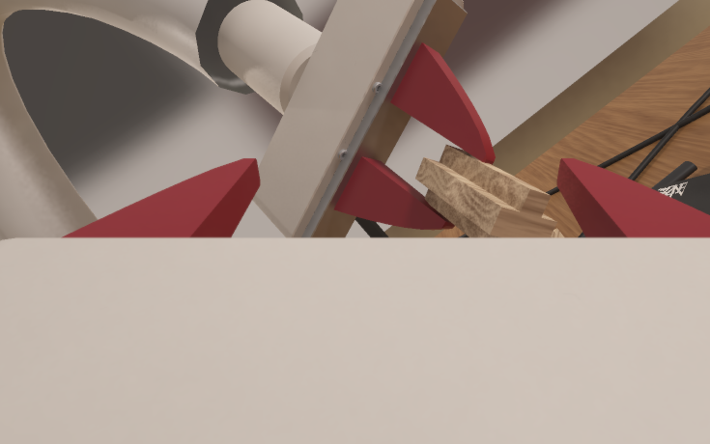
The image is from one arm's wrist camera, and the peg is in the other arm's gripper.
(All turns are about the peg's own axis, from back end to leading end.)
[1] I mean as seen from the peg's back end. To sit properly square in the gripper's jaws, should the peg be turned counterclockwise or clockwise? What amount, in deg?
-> 5° counterclockwise
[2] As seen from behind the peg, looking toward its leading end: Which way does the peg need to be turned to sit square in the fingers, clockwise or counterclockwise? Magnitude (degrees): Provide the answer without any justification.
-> 5° counterclockwise
